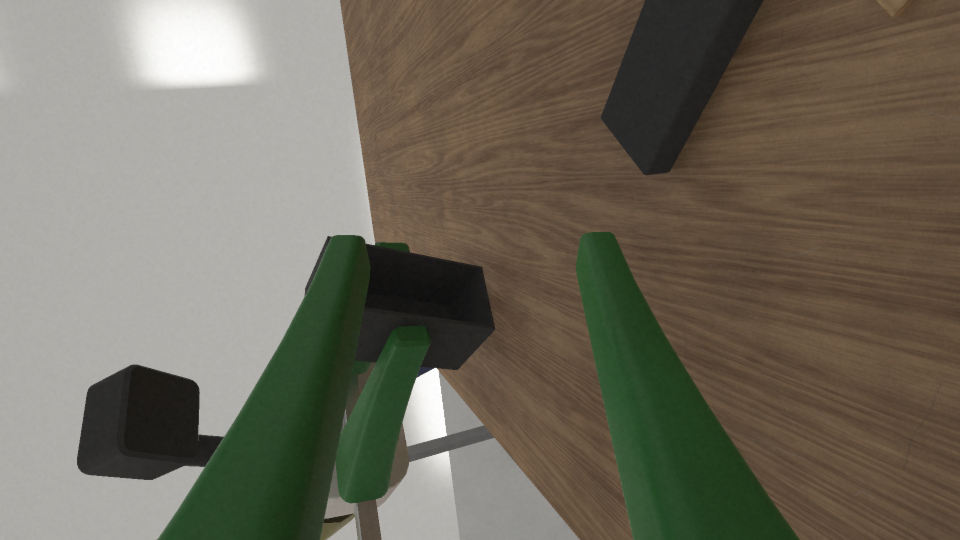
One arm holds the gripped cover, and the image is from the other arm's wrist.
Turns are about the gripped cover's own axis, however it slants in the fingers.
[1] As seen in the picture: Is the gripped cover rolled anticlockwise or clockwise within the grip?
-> clockwise

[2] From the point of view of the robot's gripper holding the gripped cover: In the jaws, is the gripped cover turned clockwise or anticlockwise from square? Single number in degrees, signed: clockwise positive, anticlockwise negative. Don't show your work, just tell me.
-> -6

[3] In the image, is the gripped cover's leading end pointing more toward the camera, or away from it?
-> toward
